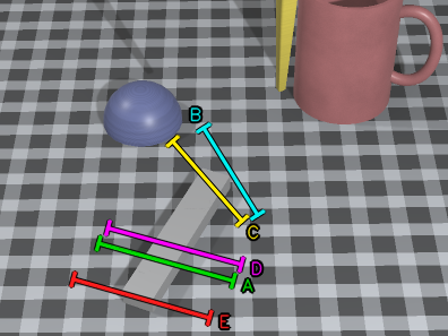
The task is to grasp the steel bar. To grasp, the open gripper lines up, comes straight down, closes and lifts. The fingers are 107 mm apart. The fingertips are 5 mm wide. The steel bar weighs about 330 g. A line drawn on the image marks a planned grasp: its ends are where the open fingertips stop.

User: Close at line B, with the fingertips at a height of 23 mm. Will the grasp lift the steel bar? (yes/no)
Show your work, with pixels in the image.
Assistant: Open fingertips: (203, 128) and (257, 215)
Way in: clear.
Between the pads: nothing. They close 10 mm short of it.
Answer: no
